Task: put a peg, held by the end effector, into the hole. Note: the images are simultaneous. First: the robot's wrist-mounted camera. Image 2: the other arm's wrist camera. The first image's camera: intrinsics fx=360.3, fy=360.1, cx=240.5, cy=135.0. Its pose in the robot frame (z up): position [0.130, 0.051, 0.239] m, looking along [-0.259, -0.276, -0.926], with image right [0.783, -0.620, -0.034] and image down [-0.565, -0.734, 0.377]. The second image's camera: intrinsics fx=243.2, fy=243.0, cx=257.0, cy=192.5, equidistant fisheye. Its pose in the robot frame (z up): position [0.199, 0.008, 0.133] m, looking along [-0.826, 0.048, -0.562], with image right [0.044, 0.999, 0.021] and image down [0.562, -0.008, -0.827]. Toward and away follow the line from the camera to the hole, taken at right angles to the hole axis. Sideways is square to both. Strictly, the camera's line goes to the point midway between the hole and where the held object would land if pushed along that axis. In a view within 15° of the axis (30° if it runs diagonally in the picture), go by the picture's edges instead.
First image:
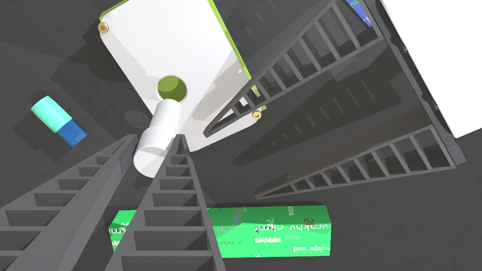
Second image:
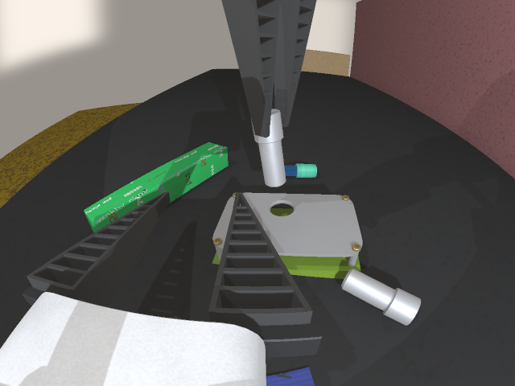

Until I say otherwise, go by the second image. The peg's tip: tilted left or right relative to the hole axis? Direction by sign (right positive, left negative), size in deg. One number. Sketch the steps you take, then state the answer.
Tip at [275, 183]
30 mm back along its center line: [269, 143]
If it were straight, that would be at [273, 144]
The difference has a component of 3.9 px left
At about 1.53 px/mm, that's 3.9 / 1.53 = 2.5 mm
Its rear end leans asin(2.5 / 30) = 5° that way, so its tip points right
=> 5
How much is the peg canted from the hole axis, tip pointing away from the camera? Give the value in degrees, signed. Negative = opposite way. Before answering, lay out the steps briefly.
Tip at [275, 183]
30 mm back along its center line: [269, 143]
If it were straight, that would be at [273, 144]
The difference has a component of 0.7 px away from the camera
At about 0.57 px/mm, that's 0.7 / 0.57 = 1.2 mm
Its rear end leans asin(1.2 / 30) = 2° that way, so its tip points towards the camera
=> -2
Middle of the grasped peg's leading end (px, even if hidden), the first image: [169, 109]
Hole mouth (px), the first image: [171, 90]
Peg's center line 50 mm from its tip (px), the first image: [154, 160]
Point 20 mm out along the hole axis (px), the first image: [166, 102]
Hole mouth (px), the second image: [281, 207]
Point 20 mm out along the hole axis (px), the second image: [281, 185]
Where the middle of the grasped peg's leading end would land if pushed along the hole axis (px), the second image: [276, 208]
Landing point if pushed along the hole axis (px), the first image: [175, 95]
